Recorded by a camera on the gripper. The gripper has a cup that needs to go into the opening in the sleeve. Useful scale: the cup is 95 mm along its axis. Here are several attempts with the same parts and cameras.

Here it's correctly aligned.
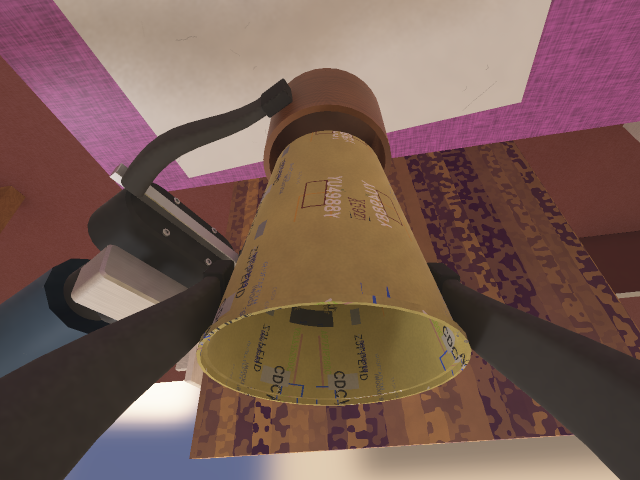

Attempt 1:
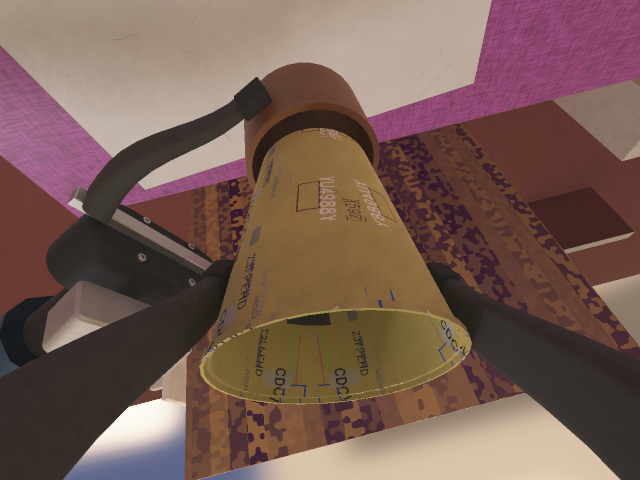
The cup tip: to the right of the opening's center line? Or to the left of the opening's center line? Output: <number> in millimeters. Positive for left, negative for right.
0.7
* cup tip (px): (315, 177)
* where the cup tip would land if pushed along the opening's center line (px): (314, 173)
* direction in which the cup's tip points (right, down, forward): [-0.08, -0.77, 0.63]

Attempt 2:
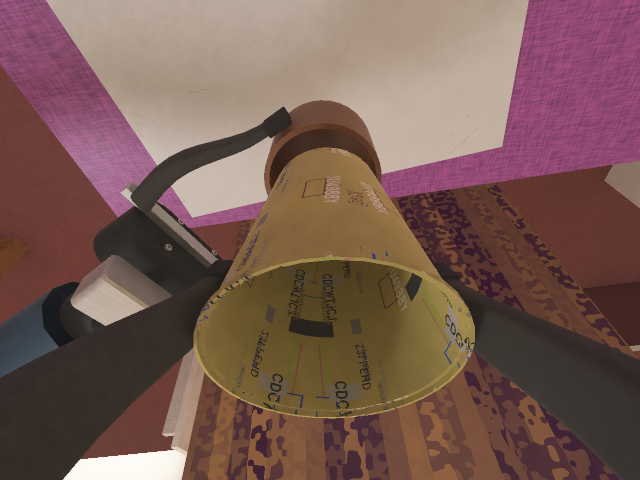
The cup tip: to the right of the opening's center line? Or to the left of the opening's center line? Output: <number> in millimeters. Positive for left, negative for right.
-1.7
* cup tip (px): (326, 197)
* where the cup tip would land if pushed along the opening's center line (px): (325, 182)
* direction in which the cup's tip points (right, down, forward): [0.00, -0.63, 0.78]

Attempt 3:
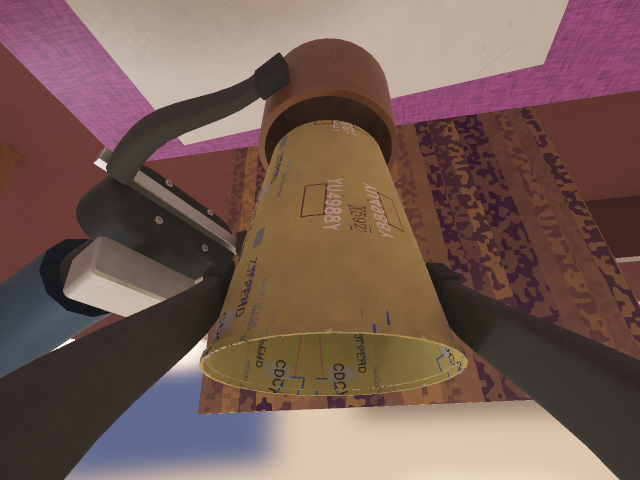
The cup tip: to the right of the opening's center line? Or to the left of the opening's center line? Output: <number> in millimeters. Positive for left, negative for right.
0.5
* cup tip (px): (327, 169)
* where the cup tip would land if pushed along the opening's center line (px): (326, 162)
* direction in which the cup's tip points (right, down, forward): [0.00, -0.82, 0.57]
